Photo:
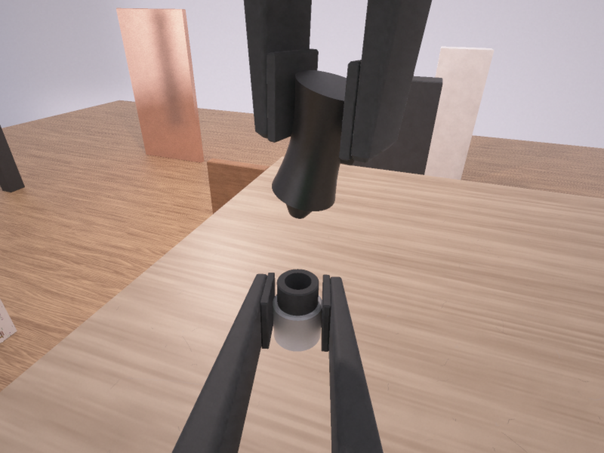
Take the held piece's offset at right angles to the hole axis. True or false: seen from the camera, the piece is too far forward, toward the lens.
True
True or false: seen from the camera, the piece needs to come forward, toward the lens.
False
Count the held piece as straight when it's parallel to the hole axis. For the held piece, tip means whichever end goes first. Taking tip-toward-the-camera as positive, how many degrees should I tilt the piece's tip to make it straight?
9 degrees
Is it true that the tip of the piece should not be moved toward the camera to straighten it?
No
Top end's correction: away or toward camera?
away
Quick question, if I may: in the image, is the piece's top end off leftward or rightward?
It is off 12° rightward.
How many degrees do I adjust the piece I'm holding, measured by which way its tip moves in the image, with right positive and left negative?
12°
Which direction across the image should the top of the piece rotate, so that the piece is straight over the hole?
Left
